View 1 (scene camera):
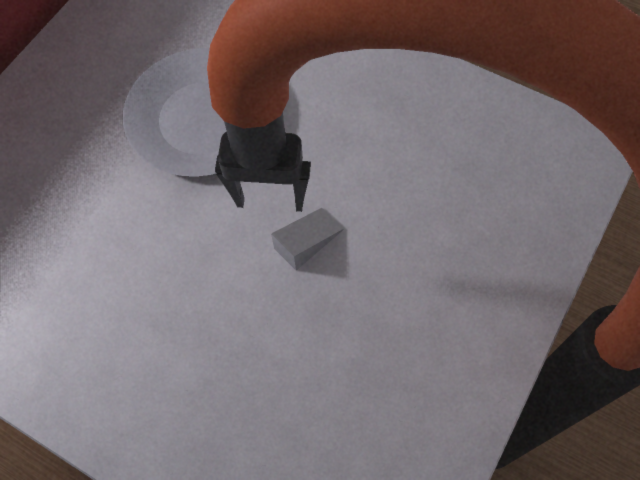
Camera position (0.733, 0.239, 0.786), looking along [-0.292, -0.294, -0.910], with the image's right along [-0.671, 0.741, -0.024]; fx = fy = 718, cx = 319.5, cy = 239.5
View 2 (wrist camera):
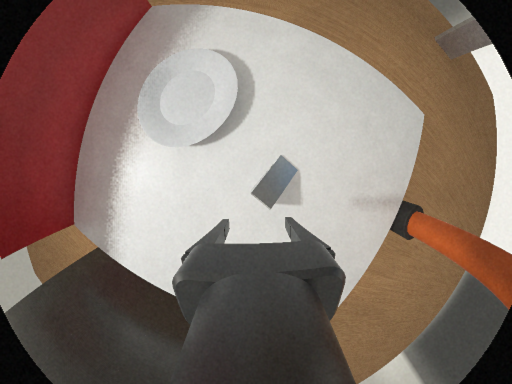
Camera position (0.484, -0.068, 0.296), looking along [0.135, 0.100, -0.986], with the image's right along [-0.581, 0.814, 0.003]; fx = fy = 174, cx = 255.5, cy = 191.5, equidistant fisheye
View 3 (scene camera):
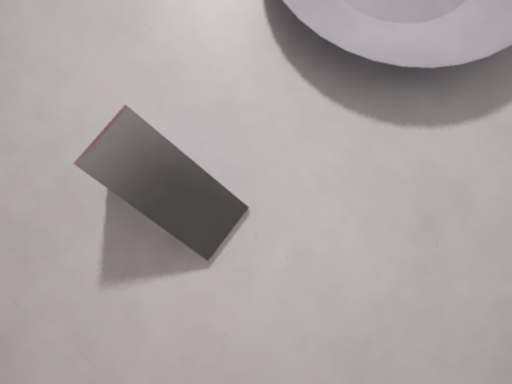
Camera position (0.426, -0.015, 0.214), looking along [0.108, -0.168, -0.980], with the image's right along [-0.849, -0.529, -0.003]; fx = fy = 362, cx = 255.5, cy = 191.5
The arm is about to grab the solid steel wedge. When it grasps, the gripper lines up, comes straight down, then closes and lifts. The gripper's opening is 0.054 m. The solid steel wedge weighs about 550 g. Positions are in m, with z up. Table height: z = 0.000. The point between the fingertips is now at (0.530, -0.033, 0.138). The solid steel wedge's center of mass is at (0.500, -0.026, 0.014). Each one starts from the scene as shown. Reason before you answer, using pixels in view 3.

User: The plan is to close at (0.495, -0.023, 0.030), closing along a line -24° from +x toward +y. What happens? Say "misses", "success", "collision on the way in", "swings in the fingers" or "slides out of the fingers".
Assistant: Open fingertips: (126, 139) and (179, 223)
Their height above the table: 0.030 m
Way in: a finger hits the solid steel wedge at (107, 131).
Answer: collision on the way in

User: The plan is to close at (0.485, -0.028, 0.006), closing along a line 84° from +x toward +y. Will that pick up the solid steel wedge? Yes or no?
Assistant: Open fingertips: (152, 228) and (211, 156)
Their height above the table: 0.006 m
Way in: clear.
The fingers overlap it by 0.018 m from their tips.
Width at the pads: 0.039 m
Once gripped, the pads press on it head-on.
Weight: about 550 g
Center of mass: (156, 178), 0.014 m horizontally from the middle of where it's gripped
The pads can hold that.
Answer: Yes

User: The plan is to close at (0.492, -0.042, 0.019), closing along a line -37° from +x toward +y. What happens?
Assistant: Open fingertips: (167, 117) and (198, 203)
Their height above the table: 0.019 m
Way in: clear.
The fingers overlap it by 0.013 m from their tips.
They meet a corner or a slope.
That's too steep for friction to hold.
Answer: It slips out of the fingers as they lift.
